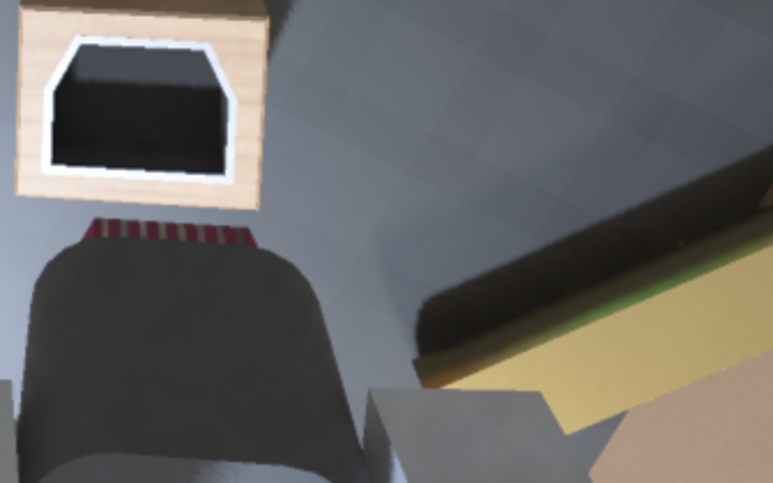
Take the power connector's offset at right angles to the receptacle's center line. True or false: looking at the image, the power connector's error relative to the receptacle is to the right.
True

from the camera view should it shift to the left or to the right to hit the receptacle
to the left

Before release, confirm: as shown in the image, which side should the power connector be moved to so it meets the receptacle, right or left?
Left

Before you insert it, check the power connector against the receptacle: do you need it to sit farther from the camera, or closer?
Closer

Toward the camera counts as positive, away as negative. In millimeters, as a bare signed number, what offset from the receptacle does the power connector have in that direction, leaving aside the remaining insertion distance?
-3
